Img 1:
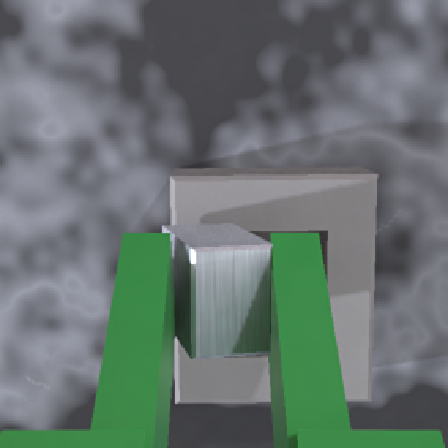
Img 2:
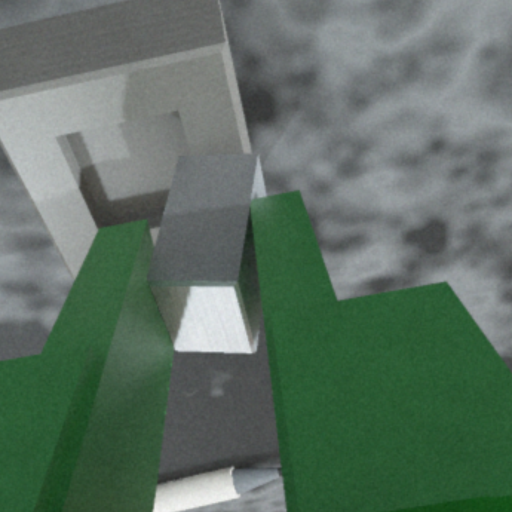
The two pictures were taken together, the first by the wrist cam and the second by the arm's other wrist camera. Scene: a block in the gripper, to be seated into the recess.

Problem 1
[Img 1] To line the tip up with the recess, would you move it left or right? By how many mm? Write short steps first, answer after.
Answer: Tip at [197, 270], recess at [274, 295]
Gap along the axis ≈ 1.8 mm
Pushed straight in, it lands at [197, 269]
Its miss has a component of 76.7 px left
Scale that way ≈ 4.76 px/mm
Offset = 76.7 / 4.76 = 16.1 mm
Answer: 16.1 mm right
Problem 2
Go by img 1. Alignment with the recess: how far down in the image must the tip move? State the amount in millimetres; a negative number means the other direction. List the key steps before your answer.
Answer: Tip at [197, 270], recess at [274, 295]
Gap along the axis ≈ 1.8 mm
Pushed straight in, it lands at [197, 269]
Its miss has a component of 25.7 px up in the image
Scale that way ≈ 4.67 px/mm
Offset = 25.7 / 4.67 = 5.5 mm
Answer: +5.5
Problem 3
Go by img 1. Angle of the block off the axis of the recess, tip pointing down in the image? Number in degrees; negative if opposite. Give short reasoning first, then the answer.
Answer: Tip at [197, 270]
20 mm back along its center line: [220, 291]
If it were straight, that would be at [194, 292]
The difference has a component of 0.7 px up in the image
At about 5.34 px/mm, that's 0.7 / 5.34 = 0.1 mm
Its rear end leans asin(0.1 / 20) = 0° that way
Answer: 0
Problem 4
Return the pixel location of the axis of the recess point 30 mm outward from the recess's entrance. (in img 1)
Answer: [285, 334]
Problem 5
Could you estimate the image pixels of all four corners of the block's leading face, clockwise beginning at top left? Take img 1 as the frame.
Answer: [165, 228], [228, 226], [228, 312], [166, 315]
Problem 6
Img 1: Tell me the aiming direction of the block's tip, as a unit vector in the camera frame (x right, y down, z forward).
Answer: [-0.24, -0.19, 0.95]
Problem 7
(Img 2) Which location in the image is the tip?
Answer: [227, 190]
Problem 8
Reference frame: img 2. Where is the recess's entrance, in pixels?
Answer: [137, 179]
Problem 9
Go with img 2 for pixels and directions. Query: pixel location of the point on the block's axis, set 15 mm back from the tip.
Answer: [216, 251]
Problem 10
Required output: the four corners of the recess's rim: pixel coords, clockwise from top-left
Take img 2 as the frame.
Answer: [54, 136], [178, 110], [209, 217], [101, 238]
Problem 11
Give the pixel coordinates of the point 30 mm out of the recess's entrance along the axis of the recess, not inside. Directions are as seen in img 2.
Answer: [138, 308]
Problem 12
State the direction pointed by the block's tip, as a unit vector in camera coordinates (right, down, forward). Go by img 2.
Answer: [0.15, -0.73, 0.66]
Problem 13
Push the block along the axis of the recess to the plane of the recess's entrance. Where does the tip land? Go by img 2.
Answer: [227, 184]
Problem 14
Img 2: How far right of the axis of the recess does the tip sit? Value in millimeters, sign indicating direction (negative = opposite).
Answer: +16.8
